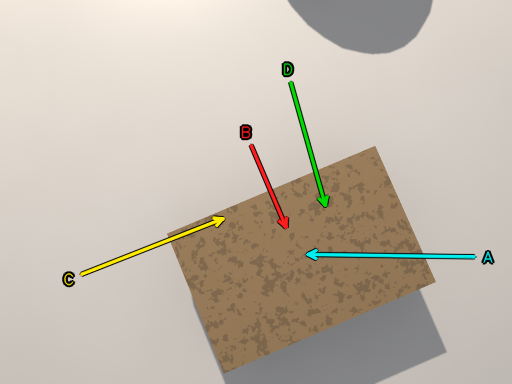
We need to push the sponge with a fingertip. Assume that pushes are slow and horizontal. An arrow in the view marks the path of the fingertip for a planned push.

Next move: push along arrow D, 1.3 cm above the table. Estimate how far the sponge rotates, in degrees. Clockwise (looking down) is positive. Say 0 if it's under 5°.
6
